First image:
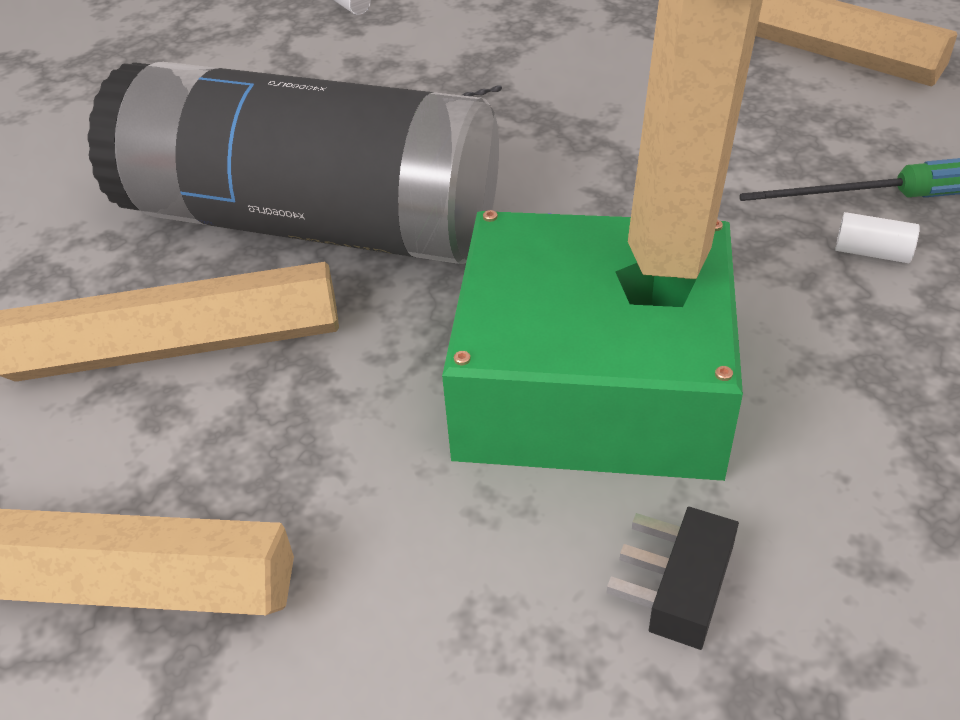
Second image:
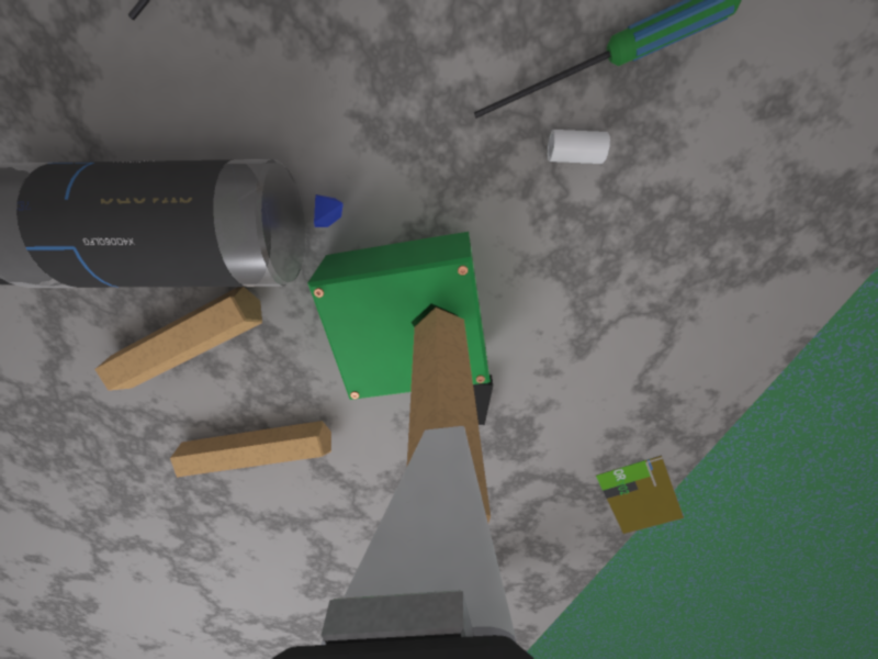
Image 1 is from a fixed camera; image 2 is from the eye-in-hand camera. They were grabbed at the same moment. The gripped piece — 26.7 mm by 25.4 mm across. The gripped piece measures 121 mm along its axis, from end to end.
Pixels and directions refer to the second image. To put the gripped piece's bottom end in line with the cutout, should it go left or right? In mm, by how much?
Left, 2.6 mm
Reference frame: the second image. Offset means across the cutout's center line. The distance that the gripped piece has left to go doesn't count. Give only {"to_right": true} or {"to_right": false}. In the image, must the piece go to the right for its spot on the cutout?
{"to_right": false}
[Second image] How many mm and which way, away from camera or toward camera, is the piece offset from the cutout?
3.1 mm toward the camera.
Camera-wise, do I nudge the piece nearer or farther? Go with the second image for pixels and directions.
farther
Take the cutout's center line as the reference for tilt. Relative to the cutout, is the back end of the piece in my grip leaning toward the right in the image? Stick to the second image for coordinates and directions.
Yes
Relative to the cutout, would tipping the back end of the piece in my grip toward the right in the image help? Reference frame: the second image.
No
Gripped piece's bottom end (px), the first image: (668, 256)
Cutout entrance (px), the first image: (656, 282)
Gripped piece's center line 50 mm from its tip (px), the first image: (691, 120)
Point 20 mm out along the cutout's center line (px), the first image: (661, 233)
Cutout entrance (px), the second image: (435, 325)
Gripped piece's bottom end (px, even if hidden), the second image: (440, 329)
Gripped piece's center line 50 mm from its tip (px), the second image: (442, 387)
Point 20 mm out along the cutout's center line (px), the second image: (434, 344)
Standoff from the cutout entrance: 9.1 mm
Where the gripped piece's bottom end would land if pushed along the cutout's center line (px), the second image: (440, 320)
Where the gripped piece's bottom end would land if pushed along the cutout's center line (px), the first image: (666, 277)
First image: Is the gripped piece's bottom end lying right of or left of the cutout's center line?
Right
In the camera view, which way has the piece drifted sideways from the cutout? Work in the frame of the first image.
To the right
